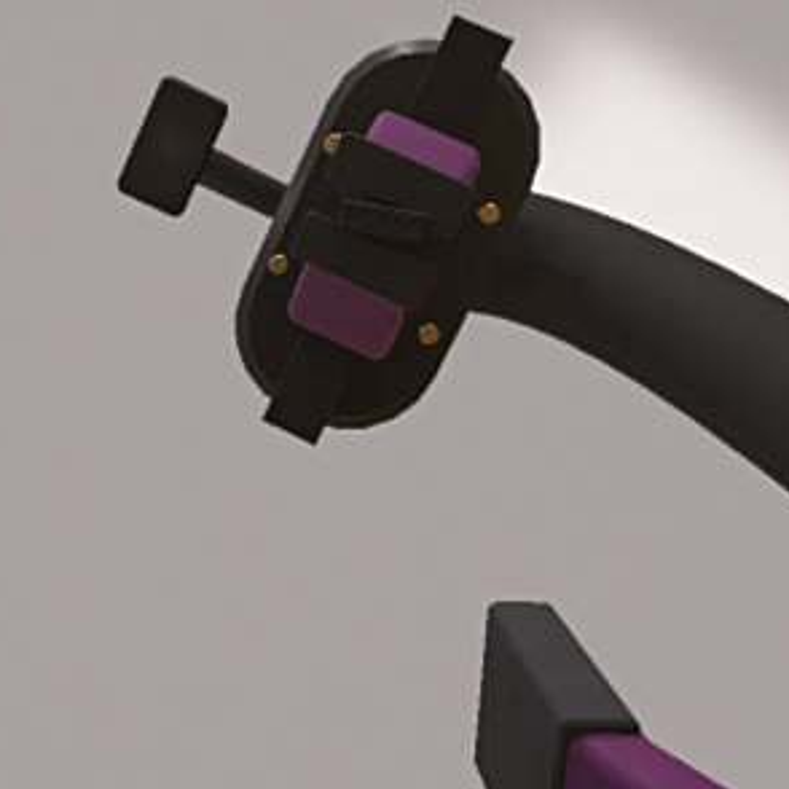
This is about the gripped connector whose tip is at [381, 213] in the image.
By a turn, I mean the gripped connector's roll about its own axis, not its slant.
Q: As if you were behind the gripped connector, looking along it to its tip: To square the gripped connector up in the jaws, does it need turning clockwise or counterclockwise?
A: counterclockwise
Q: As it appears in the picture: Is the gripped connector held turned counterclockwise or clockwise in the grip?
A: counterclockwise
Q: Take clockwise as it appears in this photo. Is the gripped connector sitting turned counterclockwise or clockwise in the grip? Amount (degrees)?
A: 14° counterclockwise
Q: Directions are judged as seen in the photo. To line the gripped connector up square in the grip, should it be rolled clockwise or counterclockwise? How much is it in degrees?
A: 14° clockwise
